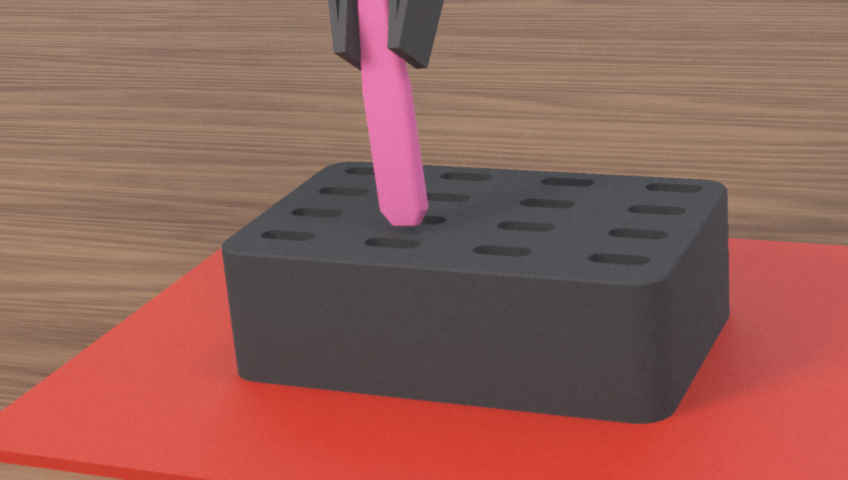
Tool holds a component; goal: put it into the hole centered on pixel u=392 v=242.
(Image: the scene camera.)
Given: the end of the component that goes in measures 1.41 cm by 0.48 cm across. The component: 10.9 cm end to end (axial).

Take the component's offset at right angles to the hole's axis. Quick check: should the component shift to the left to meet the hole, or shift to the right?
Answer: It should shift to the left.

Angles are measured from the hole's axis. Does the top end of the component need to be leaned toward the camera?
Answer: Yes

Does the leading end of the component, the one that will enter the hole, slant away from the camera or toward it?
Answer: toward

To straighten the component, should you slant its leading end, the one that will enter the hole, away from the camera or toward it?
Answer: away

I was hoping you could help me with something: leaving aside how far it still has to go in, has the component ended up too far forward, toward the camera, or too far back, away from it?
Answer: back

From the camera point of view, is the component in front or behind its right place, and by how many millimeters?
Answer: Behind, 8 mm

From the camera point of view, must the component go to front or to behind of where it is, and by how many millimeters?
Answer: To front, 8 mm

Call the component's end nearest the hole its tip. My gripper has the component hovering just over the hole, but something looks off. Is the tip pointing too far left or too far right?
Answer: Too far right.

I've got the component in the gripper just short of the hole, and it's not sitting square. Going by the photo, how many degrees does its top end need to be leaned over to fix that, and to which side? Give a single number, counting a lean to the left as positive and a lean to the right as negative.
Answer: -3°

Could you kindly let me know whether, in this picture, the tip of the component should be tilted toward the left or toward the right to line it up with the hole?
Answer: The tip should be tilted toward the left.
